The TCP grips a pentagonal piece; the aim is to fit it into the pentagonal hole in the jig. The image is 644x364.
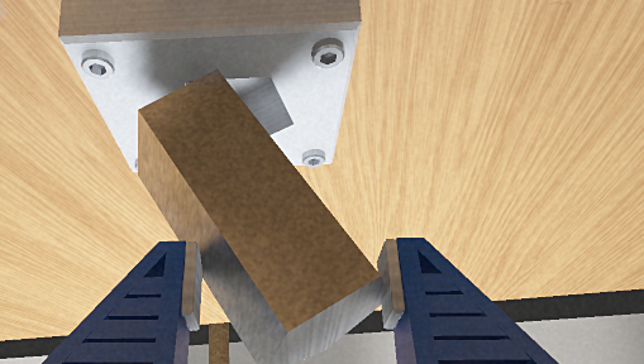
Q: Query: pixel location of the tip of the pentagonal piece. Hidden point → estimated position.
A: (190, 131)
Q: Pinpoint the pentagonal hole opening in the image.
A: (233, 114)
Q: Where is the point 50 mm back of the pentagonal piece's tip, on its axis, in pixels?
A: (329, 327)
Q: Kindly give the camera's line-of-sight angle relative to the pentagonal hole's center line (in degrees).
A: 55°
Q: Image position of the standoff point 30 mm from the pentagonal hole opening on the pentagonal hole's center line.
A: (235, 239)
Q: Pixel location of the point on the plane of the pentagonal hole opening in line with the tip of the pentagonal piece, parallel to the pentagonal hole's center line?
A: (190, 92)
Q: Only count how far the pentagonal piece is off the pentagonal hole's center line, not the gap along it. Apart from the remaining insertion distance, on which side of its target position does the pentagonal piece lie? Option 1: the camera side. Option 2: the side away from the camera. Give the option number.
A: 1
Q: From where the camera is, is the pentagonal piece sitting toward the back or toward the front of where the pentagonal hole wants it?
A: front
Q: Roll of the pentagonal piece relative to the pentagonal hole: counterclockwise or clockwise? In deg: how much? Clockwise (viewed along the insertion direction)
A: 0°
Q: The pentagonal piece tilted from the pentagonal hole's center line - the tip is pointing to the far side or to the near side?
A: Far side
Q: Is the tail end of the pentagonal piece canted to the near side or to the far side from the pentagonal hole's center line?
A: Near side
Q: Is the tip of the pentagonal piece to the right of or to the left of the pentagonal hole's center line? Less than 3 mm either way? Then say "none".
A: Left
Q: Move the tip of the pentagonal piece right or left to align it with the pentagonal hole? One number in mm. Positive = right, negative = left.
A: 9.2
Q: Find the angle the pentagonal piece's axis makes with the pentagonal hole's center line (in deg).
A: 31°
